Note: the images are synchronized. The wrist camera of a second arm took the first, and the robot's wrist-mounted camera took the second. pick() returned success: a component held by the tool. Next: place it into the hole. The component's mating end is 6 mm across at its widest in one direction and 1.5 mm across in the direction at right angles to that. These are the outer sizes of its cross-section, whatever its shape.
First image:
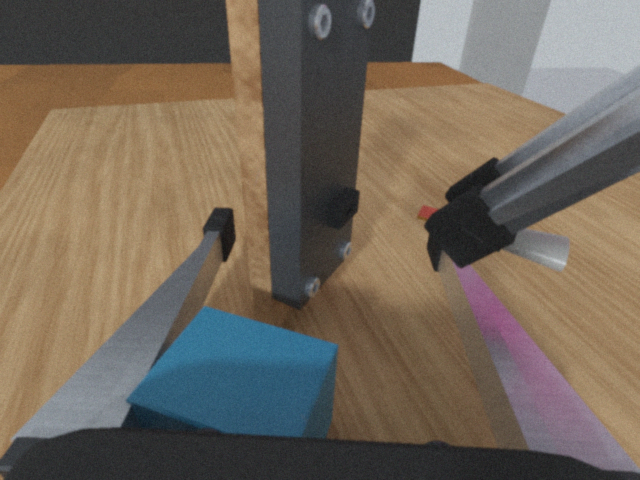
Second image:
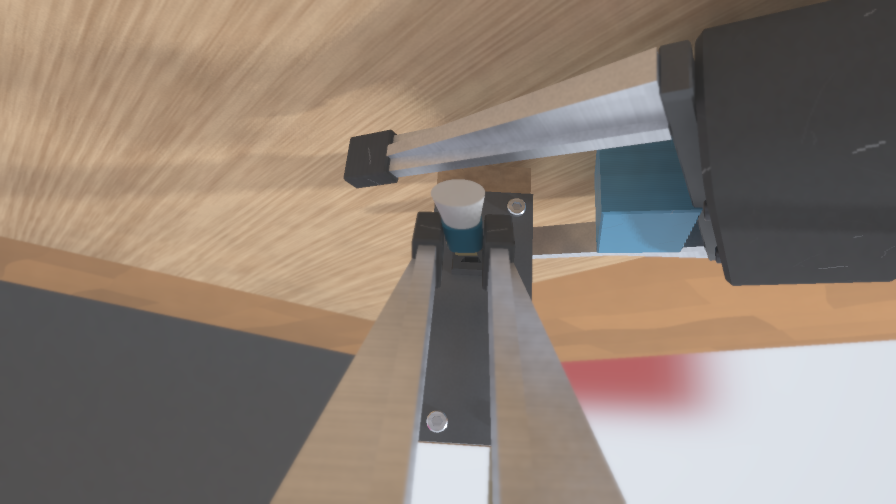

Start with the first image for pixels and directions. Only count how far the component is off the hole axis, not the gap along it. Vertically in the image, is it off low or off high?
High

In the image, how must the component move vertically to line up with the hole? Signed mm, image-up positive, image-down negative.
-4.9 mm

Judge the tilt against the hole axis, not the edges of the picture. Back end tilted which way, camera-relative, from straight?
Away from the camera.

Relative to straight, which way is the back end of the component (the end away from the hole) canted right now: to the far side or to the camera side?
Far side
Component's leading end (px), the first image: [419, 212]
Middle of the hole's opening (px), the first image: [350, 210]
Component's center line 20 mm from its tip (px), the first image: [498, 235]
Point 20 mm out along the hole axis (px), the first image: [418, 231]
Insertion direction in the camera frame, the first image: [-0.86, -0.31, 0.40]
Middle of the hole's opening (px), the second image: [471, 259]
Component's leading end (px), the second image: [466, 252]
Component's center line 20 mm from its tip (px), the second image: [461, 221]
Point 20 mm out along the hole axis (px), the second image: [473, 236]
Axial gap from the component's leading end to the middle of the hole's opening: 0.0190 m
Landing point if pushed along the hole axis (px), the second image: [465, 273]
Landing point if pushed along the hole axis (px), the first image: [354, 193]
